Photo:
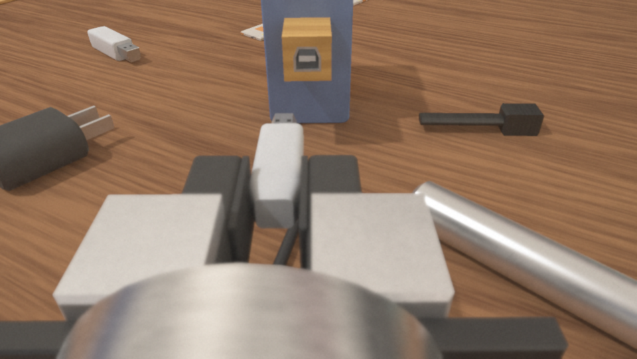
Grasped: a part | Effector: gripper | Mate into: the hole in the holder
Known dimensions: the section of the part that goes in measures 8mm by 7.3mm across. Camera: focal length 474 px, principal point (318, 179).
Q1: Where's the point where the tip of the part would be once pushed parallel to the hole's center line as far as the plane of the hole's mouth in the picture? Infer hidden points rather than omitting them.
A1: (289, 72)
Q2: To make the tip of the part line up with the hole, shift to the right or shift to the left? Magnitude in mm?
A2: 7 mm right
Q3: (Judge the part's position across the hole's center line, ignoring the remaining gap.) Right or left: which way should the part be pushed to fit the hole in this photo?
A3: It should be pushed to the right.
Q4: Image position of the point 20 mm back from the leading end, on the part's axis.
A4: (281, 153)
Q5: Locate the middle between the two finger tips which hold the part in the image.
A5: (277, 187)
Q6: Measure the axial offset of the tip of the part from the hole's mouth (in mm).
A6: 39
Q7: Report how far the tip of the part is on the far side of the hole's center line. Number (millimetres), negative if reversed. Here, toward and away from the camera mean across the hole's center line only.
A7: 6
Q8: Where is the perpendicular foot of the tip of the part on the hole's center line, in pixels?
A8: (306, 108)
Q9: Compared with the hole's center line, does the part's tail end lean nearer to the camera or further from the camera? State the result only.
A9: Nearer
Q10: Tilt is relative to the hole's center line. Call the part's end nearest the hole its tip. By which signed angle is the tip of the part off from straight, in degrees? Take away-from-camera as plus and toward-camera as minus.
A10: +5.0°
